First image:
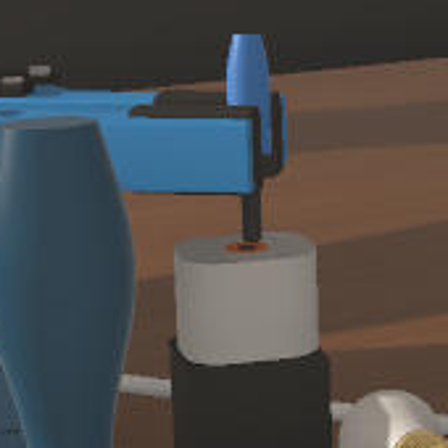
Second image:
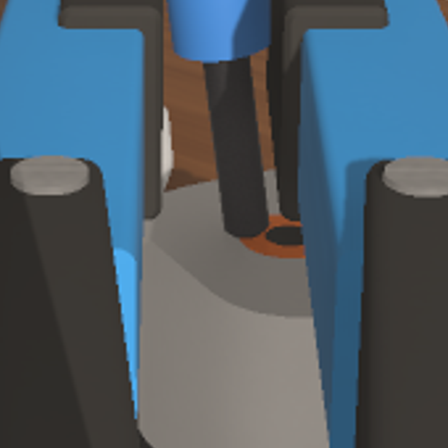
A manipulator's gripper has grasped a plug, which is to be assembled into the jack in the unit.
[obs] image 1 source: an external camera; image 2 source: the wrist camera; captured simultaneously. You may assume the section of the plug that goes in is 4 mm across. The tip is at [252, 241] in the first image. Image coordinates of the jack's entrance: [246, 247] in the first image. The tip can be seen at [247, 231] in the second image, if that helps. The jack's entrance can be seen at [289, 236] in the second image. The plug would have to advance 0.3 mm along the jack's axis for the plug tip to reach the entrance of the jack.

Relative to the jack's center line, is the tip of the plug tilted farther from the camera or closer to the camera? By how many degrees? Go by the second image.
2° farther
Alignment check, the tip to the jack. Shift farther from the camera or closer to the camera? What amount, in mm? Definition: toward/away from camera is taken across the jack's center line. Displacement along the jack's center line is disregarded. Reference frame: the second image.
0 mm
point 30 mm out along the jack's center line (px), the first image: [241, 101]
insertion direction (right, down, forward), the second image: [0.01, 0.91, 0.42]
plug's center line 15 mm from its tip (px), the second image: [227, 73]
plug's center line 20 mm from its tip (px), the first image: [249, 143]
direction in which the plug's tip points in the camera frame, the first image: [0.01, 0.99, 0.13]
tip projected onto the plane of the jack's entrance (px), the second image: [247, 234]
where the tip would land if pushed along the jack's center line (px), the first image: [252, 243]
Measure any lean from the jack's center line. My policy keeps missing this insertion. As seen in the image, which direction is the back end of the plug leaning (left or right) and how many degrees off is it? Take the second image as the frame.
Left, 7 degrees
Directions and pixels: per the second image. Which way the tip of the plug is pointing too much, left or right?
It points too much to the right.
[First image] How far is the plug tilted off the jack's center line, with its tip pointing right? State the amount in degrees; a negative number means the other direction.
-1
